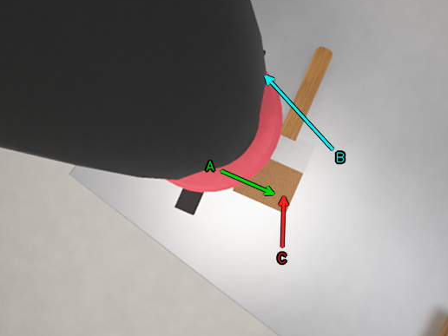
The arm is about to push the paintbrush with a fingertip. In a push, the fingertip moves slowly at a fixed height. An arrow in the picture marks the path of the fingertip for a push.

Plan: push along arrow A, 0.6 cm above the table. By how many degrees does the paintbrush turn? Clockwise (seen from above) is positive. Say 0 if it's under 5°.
-24

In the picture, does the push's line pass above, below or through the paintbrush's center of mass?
Below it

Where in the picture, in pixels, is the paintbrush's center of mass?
[284, 143]

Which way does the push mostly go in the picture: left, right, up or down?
right

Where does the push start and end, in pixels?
From [221, 171] to [272, 193]
